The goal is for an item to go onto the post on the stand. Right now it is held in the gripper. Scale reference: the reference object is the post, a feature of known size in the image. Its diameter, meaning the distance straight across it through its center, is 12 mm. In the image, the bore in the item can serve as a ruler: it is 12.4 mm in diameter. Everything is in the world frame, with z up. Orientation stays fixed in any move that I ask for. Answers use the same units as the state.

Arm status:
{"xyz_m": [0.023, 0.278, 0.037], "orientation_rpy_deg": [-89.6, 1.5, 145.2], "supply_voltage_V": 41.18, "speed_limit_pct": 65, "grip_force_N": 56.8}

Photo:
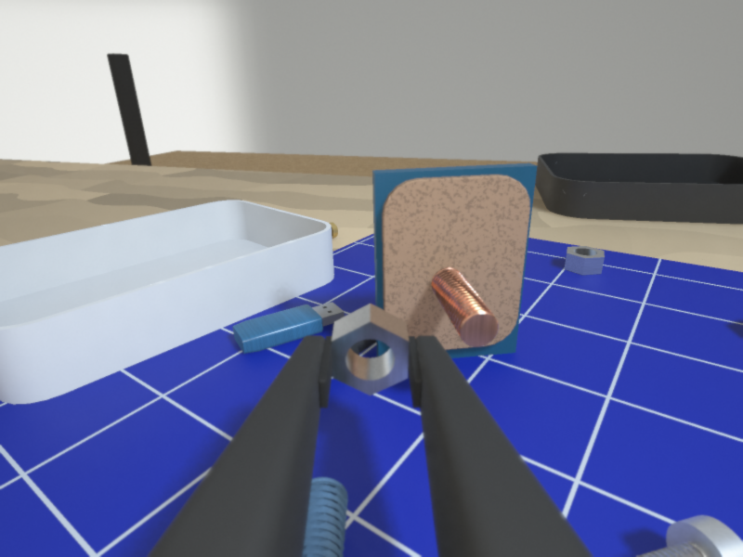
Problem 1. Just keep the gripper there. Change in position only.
[0.000, 0.000, 0.000]
